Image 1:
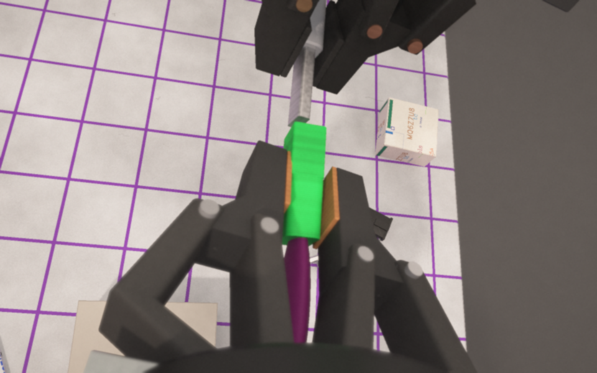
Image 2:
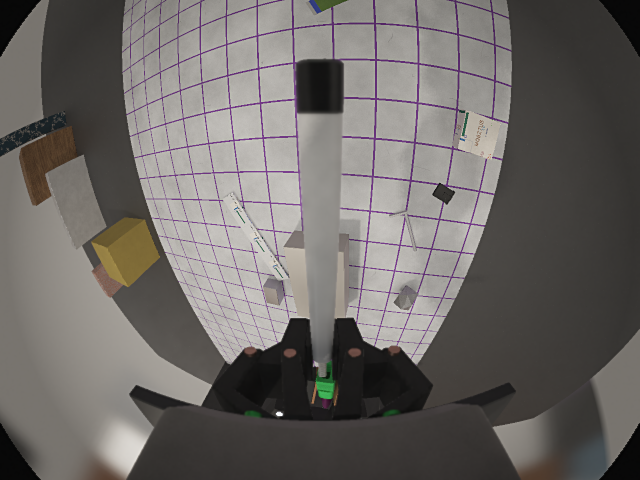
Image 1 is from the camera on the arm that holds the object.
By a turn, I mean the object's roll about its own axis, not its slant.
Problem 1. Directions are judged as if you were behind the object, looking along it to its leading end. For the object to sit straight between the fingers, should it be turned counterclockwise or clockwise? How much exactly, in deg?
6 degrees clockwise
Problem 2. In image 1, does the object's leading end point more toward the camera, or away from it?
away
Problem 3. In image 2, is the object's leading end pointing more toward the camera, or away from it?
toward
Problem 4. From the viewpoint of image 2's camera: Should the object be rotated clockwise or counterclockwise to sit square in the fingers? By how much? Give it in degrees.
6 degrees counterclockwise
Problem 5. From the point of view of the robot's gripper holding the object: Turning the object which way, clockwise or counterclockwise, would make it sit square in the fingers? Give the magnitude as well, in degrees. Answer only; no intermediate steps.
6 degrees clockwise
